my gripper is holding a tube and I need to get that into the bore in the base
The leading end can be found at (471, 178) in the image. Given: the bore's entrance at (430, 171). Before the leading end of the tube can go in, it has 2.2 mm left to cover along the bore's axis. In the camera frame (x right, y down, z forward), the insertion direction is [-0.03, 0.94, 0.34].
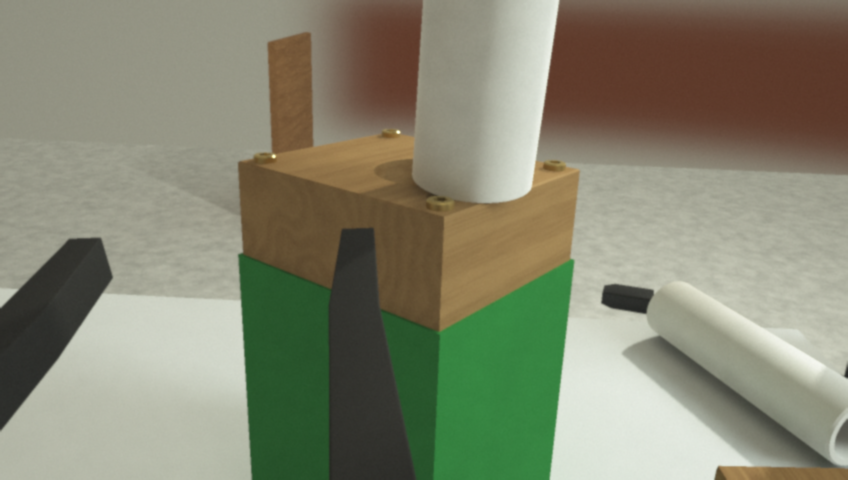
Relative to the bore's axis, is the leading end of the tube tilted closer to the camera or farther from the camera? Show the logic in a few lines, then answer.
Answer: If it were straight, the tube would be seen about 76° from end-on
It's seen about 69° from end-on
Its top leans 76 - 69 = 7° closer to the camera, so its leading end points farther from the camera
Answer: Farther
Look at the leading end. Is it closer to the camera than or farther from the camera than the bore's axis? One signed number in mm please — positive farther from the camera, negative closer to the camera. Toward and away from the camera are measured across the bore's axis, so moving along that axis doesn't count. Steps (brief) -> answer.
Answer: Leading end at (471, 178), bore at (430, 171)
Gap along the axis ≈ 2.2 mm
Pushed straight in, it lands at (471, 186)
Its miss has a component of 13.2 px closer to the camera
Scale that way ≈ 0.93 px/mm
Offset = 13.2 / 0.93 = 14.2 mm
Answer: -14.2
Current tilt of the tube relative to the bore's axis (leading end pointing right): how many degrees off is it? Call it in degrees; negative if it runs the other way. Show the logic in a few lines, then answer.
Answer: Leading end at (471, 178)
30 mm back along its center line: (483, 62)
If it were straight, that would be at (478, 59)
The difference has a component of 5.0 px right
At about 4.13 px/mm, that's 5.0 / 4.13 = 1.2 mm
Its top leans asin(1.2 / 30) = 2° that way, so its leading end points left
Answer: -2
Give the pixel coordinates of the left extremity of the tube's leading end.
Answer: (412, 173)
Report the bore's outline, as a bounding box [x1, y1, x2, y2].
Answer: [373, 158, 488, 186]
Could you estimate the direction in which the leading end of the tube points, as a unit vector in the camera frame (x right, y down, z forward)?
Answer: [-0.07, 0.89, 0.45]
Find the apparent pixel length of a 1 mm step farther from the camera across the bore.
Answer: 0.9
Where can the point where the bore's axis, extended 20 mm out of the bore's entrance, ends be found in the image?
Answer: (433, 99)
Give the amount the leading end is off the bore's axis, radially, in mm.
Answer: 17.9 mm
